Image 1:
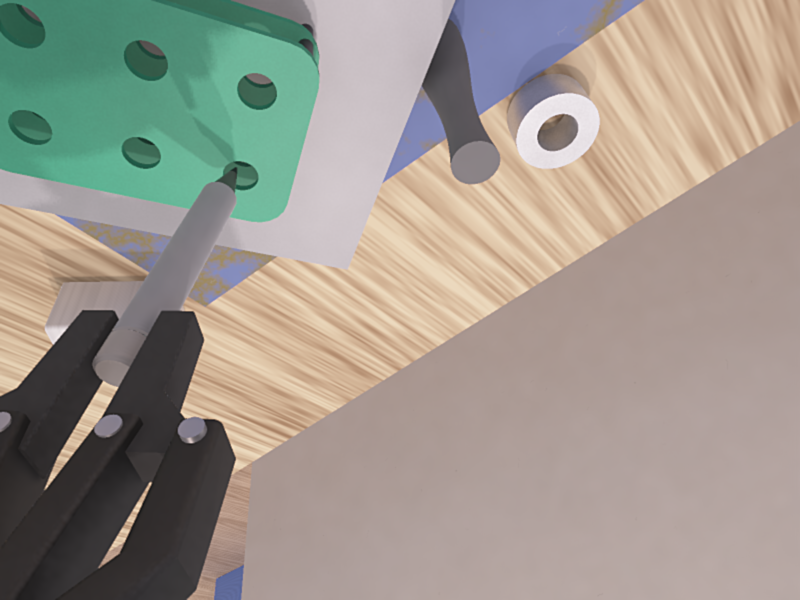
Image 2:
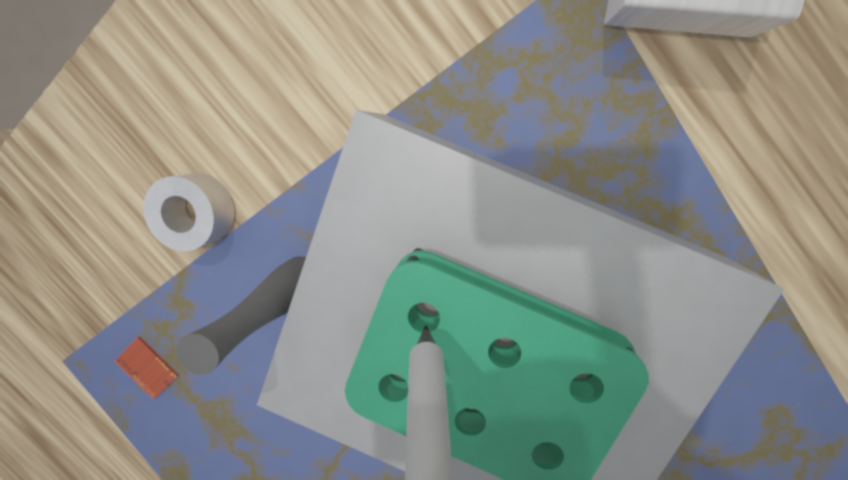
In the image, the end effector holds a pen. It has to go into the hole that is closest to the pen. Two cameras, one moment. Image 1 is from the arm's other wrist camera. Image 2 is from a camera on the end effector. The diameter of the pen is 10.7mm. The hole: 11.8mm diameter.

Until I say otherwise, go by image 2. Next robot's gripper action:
Tilt the pen's back end 11 deg to the left and 3 deg nearer to the camera, pivoting on its leading end. Move the pen 1.8 mm to the left and 2.8 mm nearer to the camera. Then slide it straight in.
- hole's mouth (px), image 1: (240, 176)
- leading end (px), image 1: (236, 168)
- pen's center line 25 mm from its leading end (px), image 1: (213, 208)
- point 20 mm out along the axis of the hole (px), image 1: (235, 212)
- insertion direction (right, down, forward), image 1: [-0.10, -0.72, 0.68]
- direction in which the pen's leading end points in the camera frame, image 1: [0.06, -0.65, 0.76]
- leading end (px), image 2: (425, 326)
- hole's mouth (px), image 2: (423, 317)
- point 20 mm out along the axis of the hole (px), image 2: (414, 342)
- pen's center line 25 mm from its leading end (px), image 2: (426, 368)
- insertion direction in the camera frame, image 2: [0.14, -0.24, 0.96]
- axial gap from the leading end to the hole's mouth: 0.3 mm
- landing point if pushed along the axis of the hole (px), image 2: (426, 326)
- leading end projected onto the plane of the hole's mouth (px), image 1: (236, 168)
